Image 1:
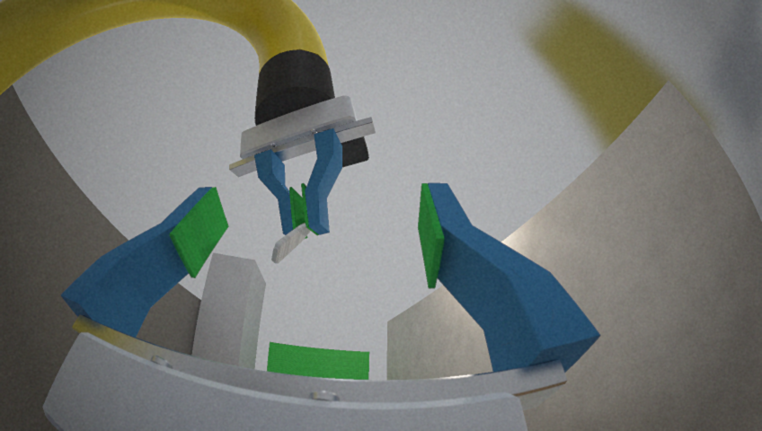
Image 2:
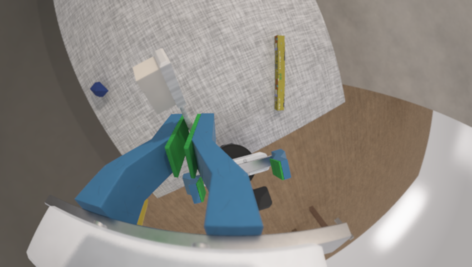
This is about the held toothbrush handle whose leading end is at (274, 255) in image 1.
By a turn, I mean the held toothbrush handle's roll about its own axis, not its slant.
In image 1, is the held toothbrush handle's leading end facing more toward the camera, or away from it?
Toward
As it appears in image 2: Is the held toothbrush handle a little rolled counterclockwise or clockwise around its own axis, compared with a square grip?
Counterclockwise
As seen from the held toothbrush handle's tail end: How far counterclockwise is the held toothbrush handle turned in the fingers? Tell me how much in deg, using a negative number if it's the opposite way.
+32
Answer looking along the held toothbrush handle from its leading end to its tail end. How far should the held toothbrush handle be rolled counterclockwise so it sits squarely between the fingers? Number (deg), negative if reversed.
+32
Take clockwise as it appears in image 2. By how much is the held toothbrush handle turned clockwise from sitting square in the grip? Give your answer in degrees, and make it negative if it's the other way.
-32
